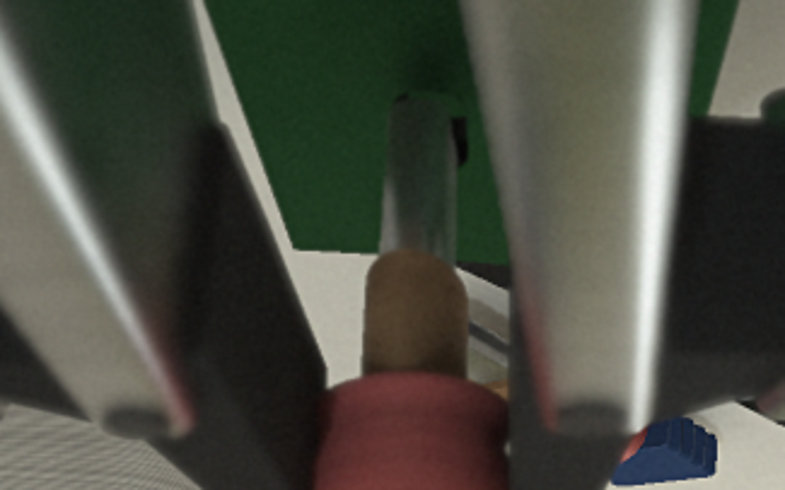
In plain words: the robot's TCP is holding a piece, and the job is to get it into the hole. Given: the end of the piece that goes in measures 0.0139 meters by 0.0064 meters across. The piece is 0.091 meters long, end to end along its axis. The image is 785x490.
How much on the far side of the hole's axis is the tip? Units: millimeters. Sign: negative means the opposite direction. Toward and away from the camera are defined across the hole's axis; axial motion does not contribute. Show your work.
Tip at (424, 133), hole at (431, 132)
Gap along the axis ≈ 3.3 mm
Pushed straight in, it lands at (428, 110)
Its miss has a component of 21.3 px to the near side
Scale that way ≈ 4.92 px/mm
Offset = 21.3 / 4.92 = 4.3 mm
Answer: -4.3
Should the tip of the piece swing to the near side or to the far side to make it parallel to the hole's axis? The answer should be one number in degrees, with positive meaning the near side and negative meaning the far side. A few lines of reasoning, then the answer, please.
Tip at (424, 133)
30 mm back along its center line: (415, 384)
If it were straight, that would be at (385, 383)
The difference has a component of 1.7 px to the near side
At about 3.58 px/mm, that's 1.7 / 3.58 = 0.5 mm
Its rear end leans asin(0.5 / 30) = 1° that way, so its tip points to the far side
Answer: 1
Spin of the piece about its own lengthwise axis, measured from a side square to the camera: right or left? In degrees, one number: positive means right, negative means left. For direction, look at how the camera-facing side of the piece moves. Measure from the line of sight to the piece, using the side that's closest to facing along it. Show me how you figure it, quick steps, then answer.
Across its tip, its midline runs from (396, 135) to (451, 132)
Square to the camera, that would run from (396, 133) to (451, 134)
So it's rolled about 8° left
Answer: -8
